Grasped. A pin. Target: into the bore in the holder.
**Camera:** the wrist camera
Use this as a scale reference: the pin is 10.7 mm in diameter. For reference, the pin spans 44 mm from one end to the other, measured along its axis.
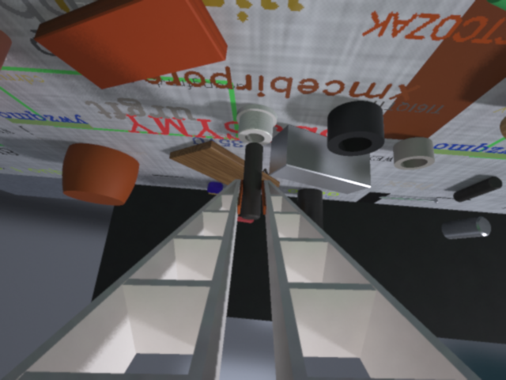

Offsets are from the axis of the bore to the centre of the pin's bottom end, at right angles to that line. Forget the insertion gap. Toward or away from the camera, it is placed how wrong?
Too far away from the camera
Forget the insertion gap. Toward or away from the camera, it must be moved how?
Toward the camera
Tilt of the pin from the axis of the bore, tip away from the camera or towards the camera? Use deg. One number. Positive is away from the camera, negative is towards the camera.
0.1
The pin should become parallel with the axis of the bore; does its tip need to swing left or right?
right
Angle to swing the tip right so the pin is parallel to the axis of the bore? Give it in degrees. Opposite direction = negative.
2.0
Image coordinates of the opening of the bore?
(254, 138)
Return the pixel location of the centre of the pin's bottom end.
(254, 145)
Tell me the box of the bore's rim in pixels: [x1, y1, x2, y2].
[245, 133, 264, 142]
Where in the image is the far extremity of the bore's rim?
(254, 142)
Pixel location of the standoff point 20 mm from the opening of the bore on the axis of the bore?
(251, 169)
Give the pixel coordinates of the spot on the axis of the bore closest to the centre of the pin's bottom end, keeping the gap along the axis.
(254, 143)
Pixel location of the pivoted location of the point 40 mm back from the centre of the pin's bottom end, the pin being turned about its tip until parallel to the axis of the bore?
(248, 210)
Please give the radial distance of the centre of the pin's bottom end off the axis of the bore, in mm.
2.7 mm
